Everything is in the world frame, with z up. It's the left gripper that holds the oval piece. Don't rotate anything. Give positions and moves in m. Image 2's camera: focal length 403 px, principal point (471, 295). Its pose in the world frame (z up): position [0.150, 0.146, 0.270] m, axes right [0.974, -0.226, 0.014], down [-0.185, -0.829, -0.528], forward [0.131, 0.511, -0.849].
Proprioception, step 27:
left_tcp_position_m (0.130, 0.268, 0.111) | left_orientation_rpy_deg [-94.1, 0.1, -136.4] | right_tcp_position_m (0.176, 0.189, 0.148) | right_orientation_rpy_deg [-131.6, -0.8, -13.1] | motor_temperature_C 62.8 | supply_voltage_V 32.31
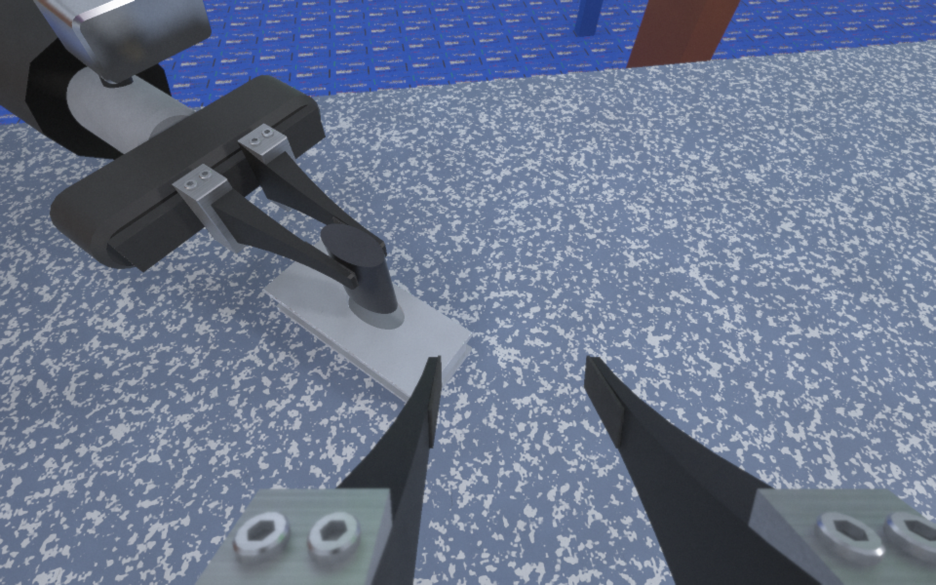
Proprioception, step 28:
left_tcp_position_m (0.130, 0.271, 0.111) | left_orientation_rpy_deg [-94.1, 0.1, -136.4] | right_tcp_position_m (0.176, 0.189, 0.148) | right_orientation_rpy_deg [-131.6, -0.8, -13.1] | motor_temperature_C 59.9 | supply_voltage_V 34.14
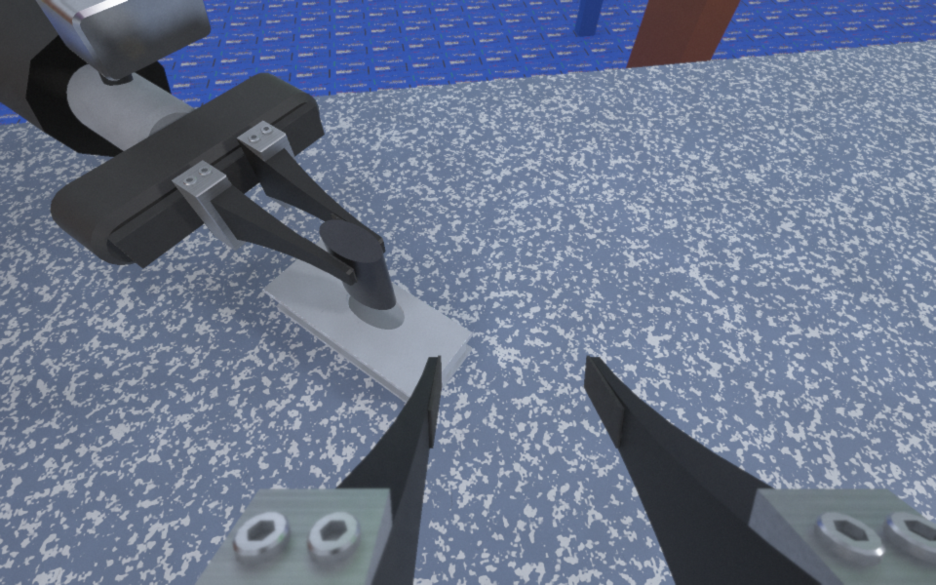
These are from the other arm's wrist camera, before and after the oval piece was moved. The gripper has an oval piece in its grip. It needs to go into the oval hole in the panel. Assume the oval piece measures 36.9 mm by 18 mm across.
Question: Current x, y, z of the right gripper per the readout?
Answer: (0.176, 0.189, 0.148)
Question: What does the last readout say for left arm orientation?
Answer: [-94.1, 0.1, -136.4]
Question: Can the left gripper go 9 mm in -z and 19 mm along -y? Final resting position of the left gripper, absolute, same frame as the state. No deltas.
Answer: (0.130, 0.252, 0.102)
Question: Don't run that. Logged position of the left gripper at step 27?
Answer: (0.130, 0.268, 0.111)
